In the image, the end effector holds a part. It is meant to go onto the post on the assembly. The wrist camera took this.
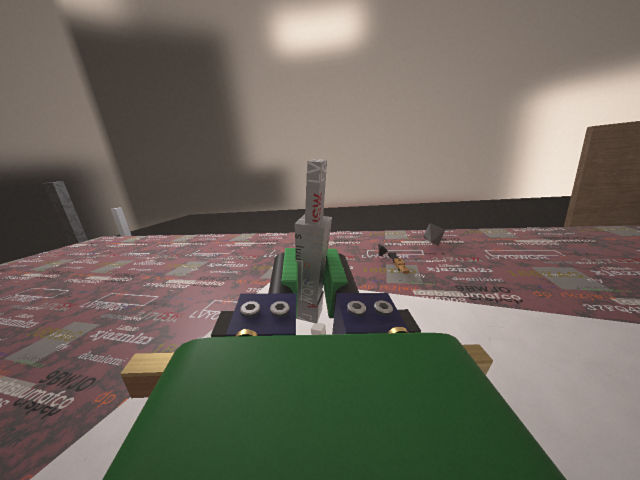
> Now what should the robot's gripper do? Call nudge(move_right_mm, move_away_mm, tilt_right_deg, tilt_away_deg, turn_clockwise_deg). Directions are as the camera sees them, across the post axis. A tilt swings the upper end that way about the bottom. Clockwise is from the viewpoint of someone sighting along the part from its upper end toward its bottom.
nudge(3.5, 4.5, -8, 8, 7)
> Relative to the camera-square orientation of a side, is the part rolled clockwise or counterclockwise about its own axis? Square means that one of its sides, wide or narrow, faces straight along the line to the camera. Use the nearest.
clockwise
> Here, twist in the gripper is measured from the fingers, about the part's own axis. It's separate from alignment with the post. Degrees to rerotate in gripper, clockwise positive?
-19°
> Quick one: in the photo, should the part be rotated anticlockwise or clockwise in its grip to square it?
It should be rotated anticlockwise in its grip.
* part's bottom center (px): (309, 313)
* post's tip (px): (318, 326)
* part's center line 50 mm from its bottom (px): (314, 209)
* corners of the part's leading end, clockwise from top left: (301, 304), (322, 308), (317, 324), (294, 318)
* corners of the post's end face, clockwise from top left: (315, 322), (325, 323), (321, 331), (310, 329)
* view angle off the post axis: 52°
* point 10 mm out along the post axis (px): (316, 309)
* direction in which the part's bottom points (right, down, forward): [-0.06, 0.91, 0.41]
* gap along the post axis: 11.1 mm
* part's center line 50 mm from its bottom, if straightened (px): (295, 206)
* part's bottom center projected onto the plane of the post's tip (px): (311, 333)
